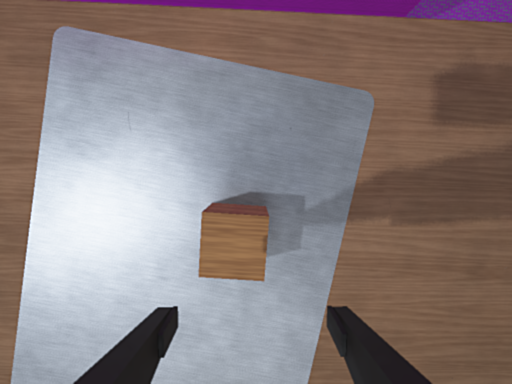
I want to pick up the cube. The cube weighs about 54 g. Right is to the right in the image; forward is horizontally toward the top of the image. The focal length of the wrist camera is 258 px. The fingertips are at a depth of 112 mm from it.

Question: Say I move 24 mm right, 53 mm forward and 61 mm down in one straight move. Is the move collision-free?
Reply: Yes

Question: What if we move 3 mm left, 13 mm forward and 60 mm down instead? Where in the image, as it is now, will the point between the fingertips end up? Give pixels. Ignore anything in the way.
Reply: (247, 245)

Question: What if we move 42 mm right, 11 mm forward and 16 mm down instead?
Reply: (337, 275)
